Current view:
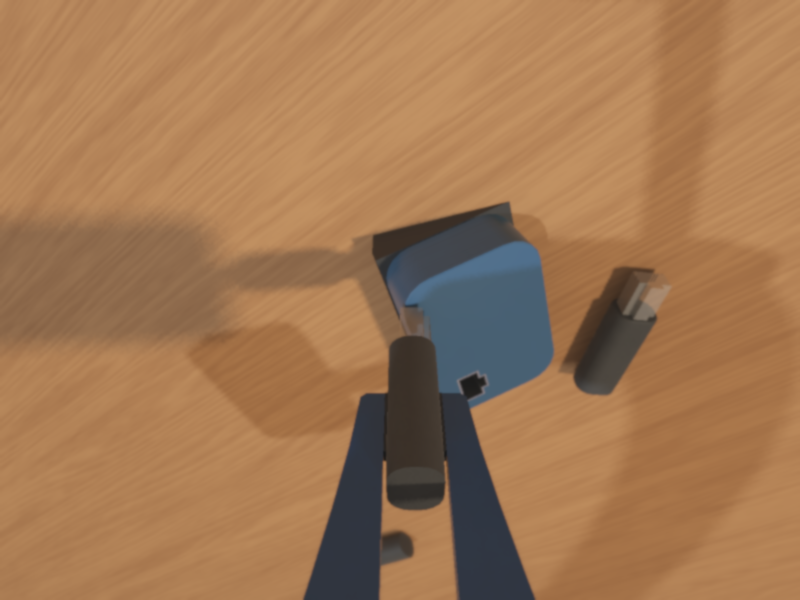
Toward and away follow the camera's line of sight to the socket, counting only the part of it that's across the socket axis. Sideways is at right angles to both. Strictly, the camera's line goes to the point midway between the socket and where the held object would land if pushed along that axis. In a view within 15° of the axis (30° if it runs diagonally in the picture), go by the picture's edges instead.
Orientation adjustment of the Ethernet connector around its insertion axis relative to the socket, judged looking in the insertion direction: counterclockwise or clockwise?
counterclockwise
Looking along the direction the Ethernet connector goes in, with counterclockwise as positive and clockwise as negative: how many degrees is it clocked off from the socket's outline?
-17°
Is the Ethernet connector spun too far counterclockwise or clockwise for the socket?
Clockwise
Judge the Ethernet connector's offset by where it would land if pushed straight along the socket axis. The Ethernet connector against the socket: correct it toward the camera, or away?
away
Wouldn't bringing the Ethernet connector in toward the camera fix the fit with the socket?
No
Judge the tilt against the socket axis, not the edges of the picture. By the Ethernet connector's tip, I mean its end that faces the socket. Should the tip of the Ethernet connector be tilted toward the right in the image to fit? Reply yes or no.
no
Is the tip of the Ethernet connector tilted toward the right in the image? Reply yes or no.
yes
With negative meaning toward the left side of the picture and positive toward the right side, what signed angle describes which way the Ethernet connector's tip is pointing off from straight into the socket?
+17°
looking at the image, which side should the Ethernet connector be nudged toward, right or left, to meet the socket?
right
